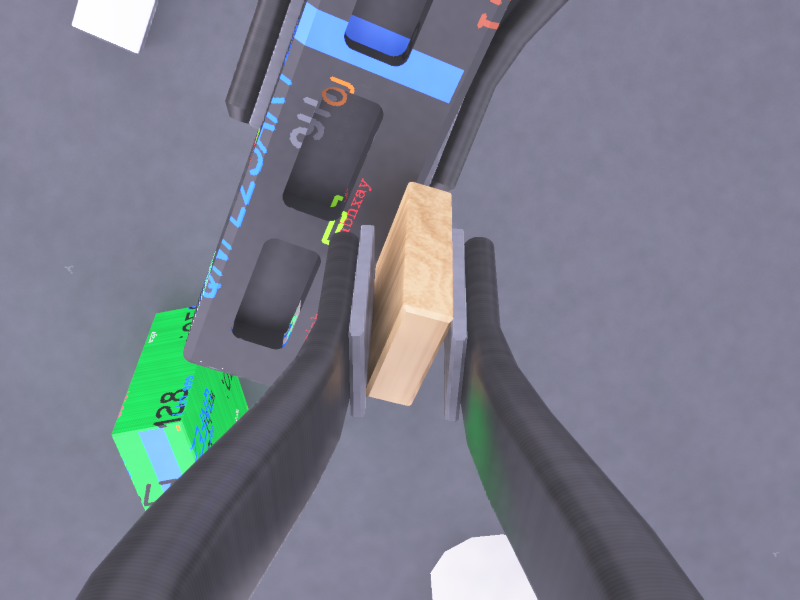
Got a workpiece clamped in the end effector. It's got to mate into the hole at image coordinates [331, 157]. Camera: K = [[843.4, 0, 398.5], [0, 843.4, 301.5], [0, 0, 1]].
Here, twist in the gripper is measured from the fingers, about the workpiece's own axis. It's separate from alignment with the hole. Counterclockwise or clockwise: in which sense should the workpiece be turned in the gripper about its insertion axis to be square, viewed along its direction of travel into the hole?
Counterclockwise
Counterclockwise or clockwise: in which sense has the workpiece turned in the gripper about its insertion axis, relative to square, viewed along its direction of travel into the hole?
Clockwise
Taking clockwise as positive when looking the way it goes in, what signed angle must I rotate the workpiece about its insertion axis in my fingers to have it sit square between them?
-17°
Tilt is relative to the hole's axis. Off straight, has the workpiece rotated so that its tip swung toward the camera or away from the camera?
Toward the camera
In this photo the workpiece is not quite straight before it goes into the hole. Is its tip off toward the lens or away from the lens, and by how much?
Toward the lens, 9°
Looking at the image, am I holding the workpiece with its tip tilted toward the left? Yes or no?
No
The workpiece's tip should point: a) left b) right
a
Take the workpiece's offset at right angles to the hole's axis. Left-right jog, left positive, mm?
11.0 mm
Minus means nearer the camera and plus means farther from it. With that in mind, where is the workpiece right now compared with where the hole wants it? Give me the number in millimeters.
+11.3 mm
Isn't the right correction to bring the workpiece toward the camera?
Yes
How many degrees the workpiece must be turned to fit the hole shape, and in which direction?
5° clockwise
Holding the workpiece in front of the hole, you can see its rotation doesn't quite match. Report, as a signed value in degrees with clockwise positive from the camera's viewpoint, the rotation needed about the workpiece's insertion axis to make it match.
+5 degrees
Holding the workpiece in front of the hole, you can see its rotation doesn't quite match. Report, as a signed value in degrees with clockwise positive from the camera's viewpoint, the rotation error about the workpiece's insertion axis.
-5 degrees
